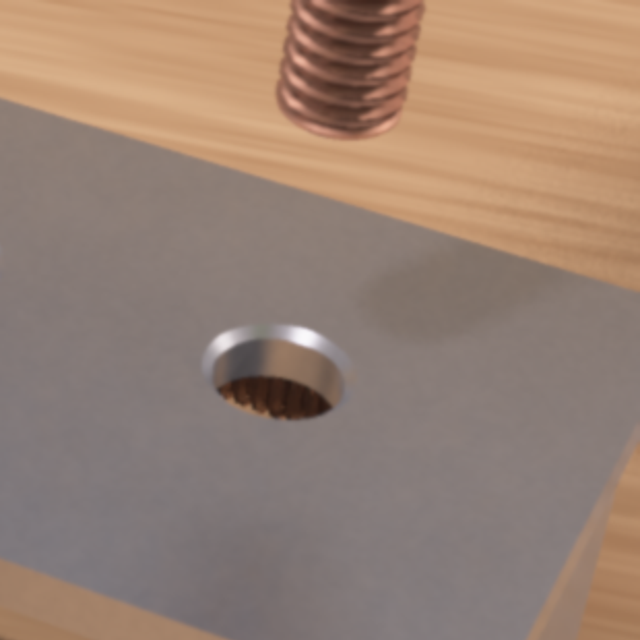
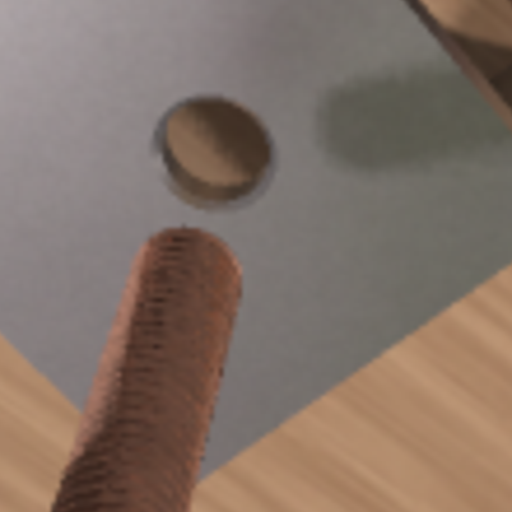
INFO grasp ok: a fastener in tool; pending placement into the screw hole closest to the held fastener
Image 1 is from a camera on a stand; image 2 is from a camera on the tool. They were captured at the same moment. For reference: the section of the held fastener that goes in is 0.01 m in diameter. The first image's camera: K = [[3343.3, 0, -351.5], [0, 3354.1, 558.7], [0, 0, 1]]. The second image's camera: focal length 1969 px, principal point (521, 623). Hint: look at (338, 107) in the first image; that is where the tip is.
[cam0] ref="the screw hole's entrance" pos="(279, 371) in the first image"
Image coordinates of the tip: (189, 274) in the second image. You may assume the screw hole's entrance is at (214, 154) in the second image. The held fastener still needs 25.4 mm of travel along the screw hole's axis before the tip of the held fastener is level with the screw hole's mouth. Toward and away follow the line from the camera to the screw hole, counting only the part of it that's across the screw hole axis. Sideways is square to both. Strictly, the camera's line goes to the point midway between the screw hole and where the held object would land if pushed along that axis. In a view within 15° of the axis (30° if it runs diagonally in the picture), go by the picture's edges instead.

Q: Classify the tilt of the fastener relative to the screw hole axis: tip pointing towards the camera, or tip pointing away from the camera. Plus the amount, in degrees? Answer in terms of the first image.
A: towards, 0.4°
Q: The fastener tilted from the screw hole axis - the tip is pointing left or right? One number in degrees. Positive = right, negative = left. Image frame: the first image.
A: -0.7
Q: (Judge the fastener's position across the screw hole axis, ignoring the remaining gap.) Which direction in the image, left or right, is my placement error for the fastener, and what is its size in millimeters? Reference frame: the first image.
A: Right, 1.0 mm
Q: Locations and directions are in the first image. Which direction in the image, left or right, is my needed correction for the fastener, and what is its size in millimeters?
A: Left, 1.0 mm
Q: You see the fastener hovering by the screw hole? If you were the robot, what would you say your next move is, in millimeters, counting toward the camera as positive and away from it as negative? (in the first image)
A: +0.7 mm
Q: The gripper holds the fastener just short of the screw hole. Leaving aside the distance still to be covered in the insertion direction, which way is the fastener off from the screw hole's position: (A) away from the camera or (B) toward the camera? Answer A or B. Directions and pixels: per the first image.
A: A
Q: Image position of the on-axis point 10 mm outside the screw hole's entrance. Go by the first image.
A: (296, 272)
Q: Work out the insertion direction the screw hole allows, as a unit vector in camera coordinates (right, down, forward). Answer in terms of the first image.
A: [-0.01, 0.75, 0.67]
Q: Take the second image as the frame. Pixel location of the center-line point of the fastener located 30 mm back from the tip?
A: (137, 456)
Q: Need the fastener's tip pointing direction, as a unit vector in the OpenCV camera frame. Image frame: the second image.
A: [0.00, -0.61, 0.79]
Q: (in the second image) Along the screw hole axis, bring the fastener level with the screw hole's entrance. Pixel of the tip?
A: (226, 155)
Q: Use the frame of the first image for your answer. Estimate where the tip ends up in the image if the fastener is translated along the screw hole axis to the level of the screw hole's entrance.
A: (292, 368)
